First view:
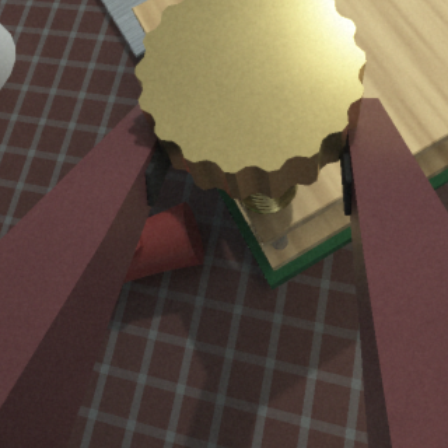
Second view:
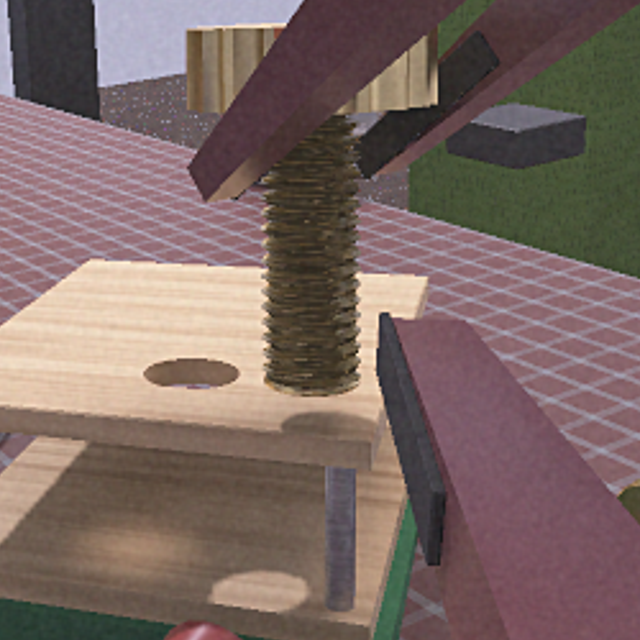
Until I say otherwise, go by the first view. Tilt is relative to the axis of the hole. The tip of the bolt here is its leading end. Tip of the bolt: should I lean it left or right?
Right.
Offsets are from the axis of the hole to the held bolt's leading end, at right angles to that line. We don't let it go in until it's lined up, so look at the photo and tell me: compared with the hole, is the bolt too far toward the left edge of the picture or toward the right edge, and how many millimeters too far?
Toward the left edge, 7.7 mm
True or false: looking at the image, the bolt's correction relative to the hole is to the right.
True
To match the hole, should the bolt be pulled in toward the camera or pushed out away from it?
Pushed out
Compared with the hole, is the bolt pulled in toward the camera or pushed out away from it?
Pulled in
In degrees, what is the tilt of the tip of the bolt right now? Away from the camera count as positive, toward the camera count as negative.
-1.8°
